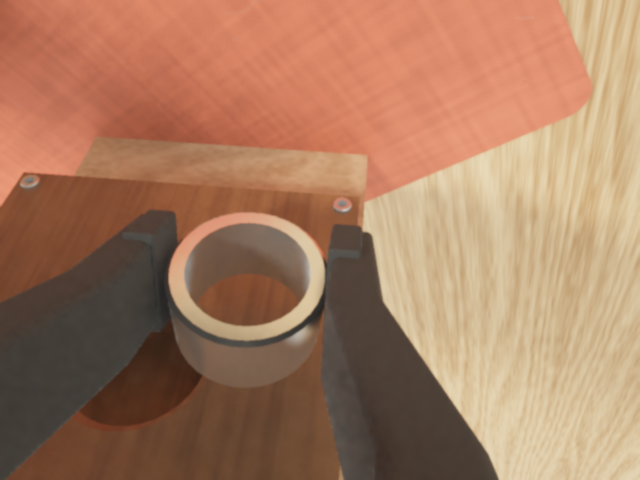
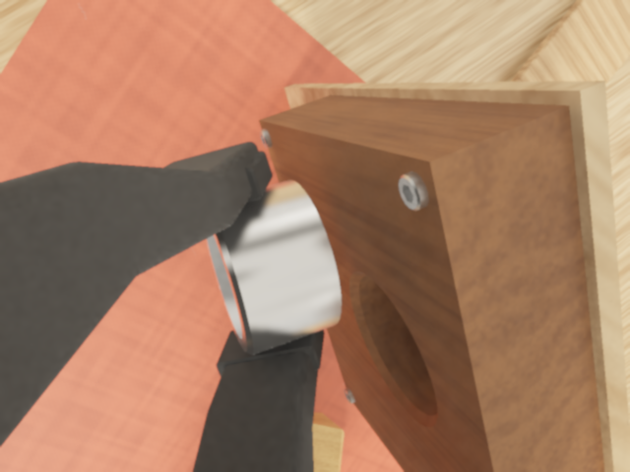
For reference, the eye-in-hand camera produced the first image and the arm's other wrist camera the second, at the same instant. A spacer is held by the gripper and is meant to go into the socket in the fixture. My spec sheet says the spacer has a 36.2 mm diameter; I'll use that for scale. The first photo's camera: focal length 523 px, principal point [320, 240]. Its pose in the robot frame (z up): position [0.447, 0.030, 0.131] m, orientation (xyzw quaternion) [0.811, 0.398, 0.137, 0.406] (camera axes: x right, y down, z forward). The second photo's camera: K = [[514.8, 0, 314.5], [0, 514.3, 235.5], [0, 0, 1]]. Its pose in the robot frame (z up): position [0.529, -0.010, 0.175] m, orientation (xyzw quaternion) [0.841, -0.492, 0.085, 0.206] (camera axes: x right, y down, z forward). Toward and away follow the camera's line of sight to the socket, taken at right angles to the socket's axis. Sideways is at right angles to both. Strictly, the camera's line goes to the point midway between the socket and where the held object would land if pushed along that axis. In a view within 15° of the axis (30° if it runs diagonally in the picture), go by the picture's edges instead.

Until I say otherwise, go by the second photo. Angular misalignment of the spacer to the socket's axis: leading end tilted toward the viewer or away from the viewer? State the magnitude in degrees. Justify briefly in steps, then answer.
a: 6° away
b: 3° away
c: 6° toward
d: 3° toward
If it were straight, the spacer would be seen about 78° from end-on
It's seen about 75° from end-on
Its back end leans 78 - 75 = 3° toward the viewer, so its leading end points away from the viewer
=> b
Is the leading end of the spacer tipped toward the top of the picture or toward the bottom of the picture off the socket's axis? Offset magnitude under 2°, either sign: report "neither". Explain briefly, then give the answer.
Leading end at [308, 253]
20 mm back along its center line: [228, 278]
If it were straight, that would be at [230, 286]
The difference has a component of 7.5 px toward the top of the picture
At about 4.31 px/mm, that's 7.5 / 4.31 = 1.7 mm
Its back end leans asin(1.7 / 20) = 5° that way, so its leading end points toward the bottom of the picture
=> Down
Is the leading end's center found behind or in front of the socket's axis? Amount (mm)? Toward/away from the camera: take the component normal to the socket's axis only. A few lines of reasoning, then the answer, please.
The second photo: leading end at [308, 253], socket at [388, 347]
The first photo: leading end at [248, 319], socket at [135, 351]
Let g be the gap along the axis, d the offset away from the second photo's camera, and s the offset downward in the second photo
s ≈ -29.2 mm
In the second photo it looks 6.9 mm out along the axis: 0.96 g + 0.27 d + 0.03 s = 6.9
In the first photo it looks -7.1 mm out along the axis: 0.54 g + 0.82 d + 0.17 s = -7.1
Solving: g = 10.8 mm, d = -9.7 mm
=> 9.7 mm in front
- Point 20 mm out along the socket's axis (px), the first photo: [112, 311]
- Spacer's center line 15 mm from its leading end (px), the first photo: [248, 286]
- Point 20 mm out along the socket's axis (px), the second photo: [318, 382]
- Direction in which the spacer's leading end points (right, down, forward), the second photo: [0.92, -0.28, 0.28]
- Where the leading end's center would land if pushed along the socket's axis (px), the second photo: [348, 236]
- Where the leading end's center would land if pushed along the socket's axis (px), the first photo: [252, 339]
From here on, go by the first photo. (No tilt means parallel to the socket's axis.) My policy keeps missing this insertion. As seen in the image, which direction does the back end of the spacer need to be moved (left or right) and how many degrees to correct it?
Left, 5 degrees
